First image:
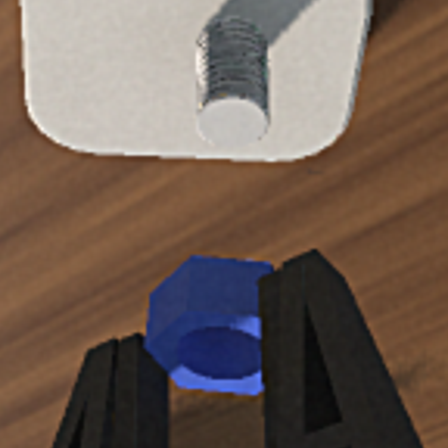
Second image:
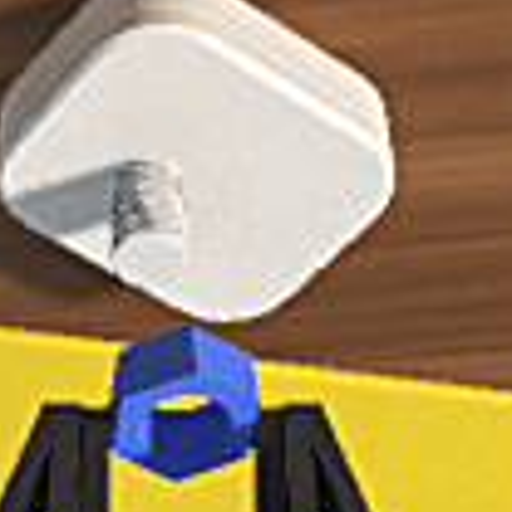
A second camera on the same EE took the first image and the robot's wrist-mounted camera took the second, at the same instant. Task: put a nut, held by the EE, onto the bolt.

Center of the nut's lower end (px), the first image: [226, 296]
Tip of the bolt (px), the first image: [232, 123]
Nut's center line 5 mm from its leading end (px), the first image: [222, 352]
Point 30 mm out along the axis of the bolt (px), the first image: [233, 447]
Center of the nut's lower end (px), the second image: [179, 378]
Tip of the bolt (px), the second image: [149, 261]
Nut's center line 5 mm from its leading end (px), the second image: [186, 428]
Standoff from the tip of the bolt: 15.1 mm
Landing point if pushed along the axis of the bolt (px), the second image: [174, 239]
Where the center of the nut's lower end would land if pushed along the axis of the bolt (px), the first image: [226, 149]

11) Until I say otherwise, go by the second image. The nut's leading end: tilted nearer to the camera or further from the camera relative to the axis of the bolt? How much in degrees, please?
0°

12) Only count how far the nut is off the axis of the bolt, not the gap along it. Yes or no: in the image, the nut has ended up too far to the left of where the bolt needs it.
No

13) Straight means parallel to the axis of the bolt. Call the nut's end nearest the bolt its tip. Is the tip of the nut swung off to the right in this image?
No.

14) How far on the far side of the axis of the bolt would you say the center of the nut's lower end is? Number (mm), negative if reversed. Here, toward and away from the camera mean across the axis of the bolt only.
-2.1

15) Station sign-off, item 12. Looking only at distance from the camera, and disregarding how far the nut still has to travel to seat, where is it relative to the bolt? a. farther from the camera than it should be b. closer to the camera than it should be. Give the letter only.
b
